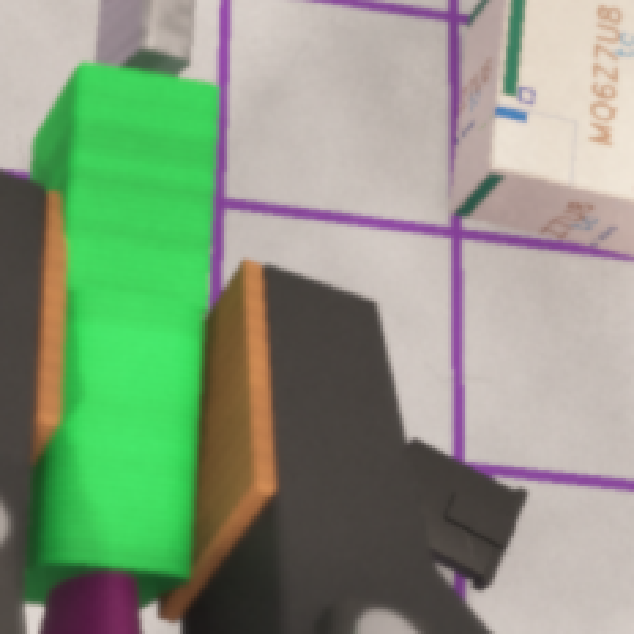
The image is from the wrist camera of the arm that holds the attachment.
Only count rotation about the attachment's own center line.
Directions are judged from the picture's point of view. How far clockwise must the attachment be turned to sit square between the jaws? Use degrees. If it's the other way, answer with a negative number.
6
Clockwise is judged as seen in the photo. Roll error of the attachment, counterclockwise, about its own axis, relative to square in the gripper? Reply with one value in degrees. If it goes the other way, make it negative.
6
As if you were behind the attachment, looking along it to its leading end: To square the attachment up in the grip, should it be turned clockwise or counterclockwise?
Clockwise
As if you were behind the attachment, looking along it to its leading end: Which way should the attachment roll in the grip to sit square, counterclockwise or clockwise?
Clockwise
